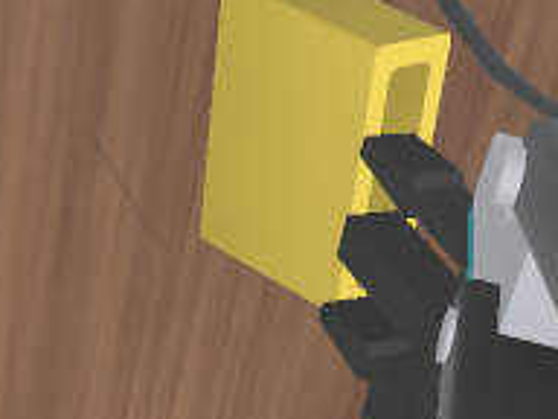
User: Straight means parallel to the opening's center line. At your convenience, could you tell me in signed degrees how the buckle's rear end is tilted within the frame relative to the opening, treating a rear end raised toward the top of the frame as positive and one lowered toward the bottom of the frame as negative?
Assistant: -16°

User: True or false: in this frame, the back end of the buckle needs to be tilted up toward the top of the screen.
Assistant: True

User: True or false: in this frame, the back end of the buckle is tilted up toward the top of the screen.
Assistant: False

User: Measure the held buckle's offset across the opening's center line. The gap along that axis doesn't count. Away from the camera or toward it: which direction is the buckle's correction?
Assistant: Away from the camera.

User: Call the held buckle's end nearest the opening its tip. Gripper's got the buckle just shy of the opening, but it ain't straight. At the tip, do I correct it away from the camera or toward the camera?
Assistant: Toward

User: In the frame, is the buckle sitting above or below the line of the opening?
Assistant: Below

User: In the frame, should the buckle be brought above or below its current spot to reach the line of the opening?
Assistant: Above

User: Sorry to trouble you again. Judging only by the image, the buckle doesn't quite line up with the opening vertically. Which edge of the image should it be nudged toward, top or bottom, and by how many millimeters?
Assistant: Top, 7 mm
